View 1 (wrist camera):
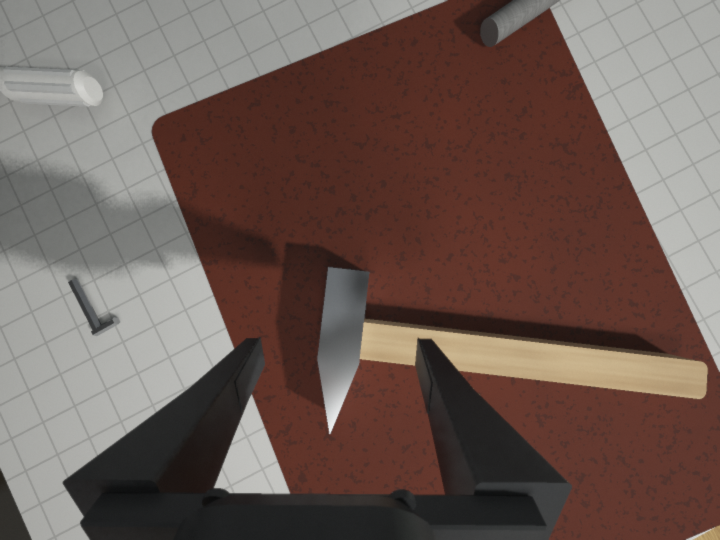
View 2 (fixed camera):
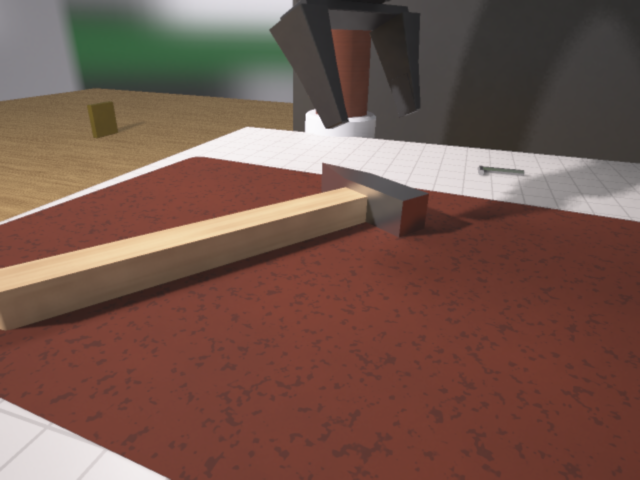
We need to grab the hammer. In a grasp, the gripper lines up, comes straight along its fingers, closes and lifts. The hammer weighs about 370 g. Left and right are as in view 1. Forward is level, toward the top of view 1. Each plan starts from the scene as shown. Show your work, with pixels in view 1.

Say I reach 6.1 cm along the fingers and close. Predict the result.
Open fingertips: [294, 287] and [398, 287]
Their height above the table: 0.9 cm
Way in: clear.
The fingers overlap it by 1.9 cm from their tips.
Width at the pads: 2.5 cm
Once gripped, the pads press on it head-on.
Weight: about 370 g
Center of mass: [365, 334]
The pads can hold that.
Answer: It's held firmly, and lifts cleanly.

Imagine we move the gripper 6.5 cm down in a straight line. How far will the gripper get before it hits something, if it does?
Path of the gripper's tip: [339, 351] to [347, 327]
Height above the table: 6.5 cm to 0.0 cm
After 4.4 cm, a finger hits the hammer at [401, 342].
Answer: About 4.4 cm

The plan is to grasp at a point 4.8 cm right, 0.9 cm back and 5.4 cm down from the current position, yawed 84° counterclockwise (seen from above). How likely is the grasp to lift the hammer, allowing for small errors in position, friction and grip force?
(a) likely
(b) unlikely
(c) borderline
Open fingertips: [419, 398] and [429, 292]
Their height above the table: 1.0 cm
Way in: clear.
The fingers overlap it by 1.2 cm from their tips.
Width at the pads: 2.1 cm
Once gripped, the pads press on it head-on.
Weight: about 370 g
Center of mass: [365, 334]
The pads can hold that.
Answer: a

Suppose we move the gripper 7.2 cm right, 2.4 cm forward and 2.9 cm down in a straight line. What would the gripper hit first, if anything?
Path of the gripper's tip: [339, 351] to [479, 292]
Height above the table: 6.5 cm to 3.6 cm
Nothing is in the way.
Answer: Nothing

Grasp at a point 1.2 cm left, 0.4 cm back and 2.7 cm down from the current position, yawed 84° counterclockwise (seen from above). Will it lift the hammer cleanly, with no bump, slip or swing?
Open fingertips: [312, 410] and [326, 284]
Their height above the table: 3.8 cm
Way in: clear.
Between the pads: nothing. They close 1.2 cm short of it.
Answer: No

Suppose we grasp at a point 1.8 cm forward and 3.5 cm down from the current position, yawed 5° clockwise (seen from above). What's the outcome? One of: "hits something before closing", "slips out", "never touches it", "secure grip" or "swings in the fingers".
Open fingertips: [286, 298] and [403, 308]
Their height above the table: 2.9 cm
Way in: clear.
Between the pads: nothing. They close 0.3 cm short of it.
Answer: never touches it
